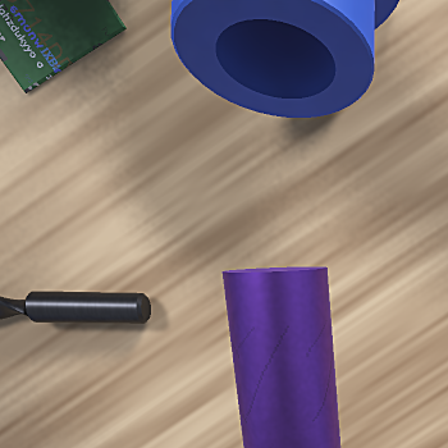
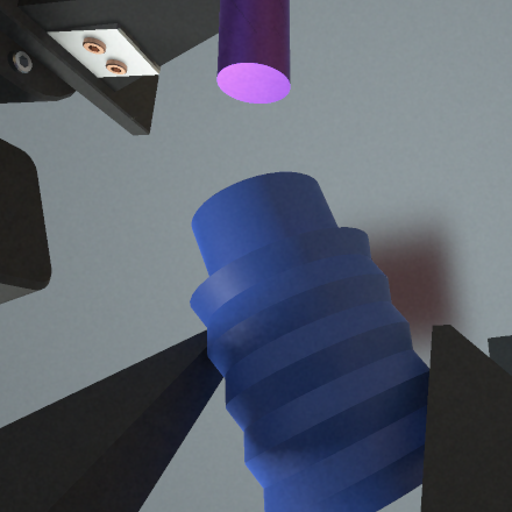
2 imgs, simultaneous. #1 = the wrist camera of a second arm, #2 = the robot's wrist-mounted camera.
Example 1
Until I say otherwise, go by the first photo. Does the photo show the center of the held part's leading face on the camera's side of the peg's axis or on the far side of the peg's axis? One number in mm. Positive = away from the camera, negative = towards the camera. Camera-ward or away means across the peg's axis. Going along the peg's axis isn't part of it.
-0.6
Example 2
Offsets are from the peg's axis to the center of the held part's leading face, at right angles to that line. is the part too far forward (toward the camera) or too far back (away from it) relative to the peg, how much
too far forward, 0.6 mm
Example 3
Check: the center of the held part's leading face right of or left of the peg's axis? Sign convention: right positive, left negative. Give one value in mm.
2.3
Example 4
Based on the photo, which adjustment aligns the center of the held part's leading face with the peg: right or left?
left
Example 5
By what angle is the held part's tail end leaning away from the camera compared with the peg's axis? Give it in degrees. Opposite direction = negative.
20
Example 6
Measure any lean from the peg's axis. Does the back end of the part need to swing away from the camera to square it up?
No
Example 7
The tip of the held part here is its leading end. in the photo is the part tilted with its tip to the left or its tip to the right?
left
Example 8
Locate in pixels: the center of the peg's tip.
(275, 269)
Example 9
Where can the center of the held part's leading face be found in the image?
(277, 63)
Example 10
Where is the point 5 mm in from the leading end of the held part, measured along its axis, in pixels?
(278, 20)
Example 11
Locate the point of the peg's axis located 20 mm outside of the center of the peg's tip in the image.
(257, 85)
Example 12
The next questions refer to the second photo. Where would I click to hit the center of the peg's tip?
(254, 84)
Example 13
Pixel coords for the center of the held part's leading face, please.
(258, 207)
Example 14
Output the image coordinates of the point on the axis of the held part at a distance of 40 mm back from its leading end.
(354, 440)
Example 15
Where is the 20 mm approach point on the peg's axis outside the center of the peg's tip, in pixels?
(253, 190)
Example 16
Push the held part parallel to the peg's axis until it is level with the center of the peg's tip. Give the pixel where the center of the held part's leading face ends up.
(259, 92)
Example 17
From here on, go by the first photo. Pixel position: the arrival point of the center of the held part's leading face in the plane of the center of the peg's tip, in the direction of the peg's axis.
(295, 268)
